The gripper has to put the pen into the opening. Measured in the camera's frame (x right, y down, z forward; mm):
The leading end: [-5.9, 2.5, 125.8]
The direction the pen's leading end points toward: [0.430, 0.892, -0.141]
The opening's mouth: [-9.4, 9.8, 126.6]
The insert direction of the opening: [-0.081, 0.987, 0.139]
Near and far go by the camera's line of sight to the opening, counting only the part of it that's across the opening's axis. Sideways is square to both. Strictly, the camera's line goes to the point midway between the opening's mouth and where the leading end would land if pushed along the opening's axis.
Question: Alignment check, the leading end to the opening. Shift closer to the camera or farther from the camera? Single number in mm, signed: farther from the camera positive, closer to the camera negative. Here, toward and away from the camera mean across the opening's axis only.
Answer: -0.1
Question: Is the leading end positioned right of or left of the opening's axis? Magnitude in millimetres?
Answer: right, 2.9 mm
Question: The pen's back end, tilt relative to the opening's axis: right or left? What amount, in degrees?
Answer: left, 29.1 degrees
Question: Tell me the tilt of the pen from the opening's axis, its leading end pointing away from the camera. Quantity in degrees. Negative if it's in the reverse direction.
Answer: -19.2
